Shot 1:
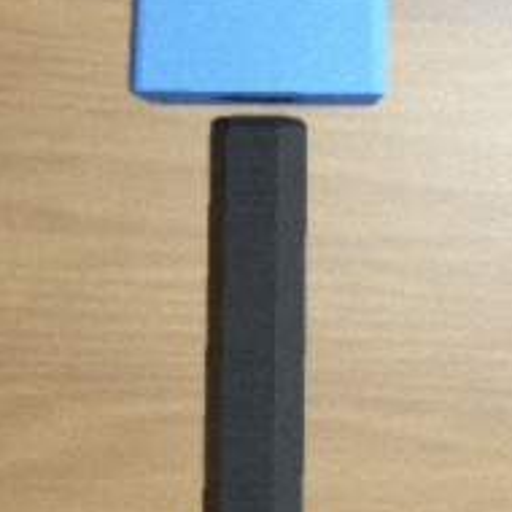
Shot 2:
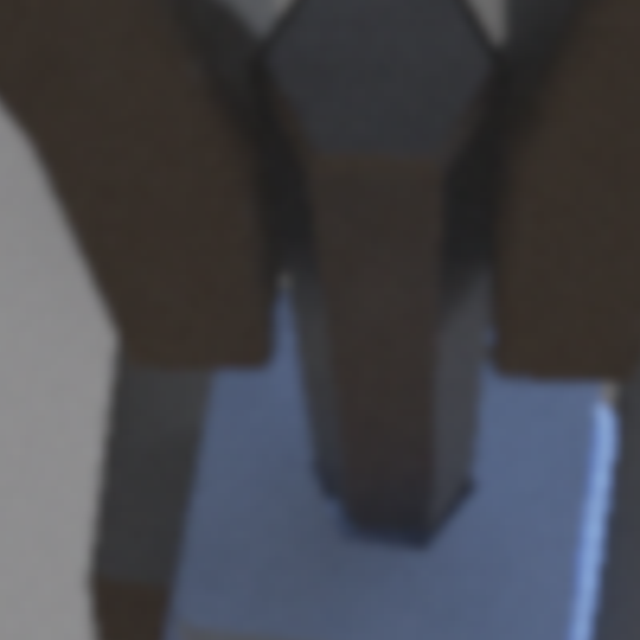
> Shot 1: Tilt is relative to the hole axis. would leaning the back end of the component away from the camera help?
no

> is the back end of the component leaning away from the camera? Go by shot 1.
yes

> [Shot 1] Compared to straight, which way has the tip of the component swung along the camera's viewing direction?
Toward the camera
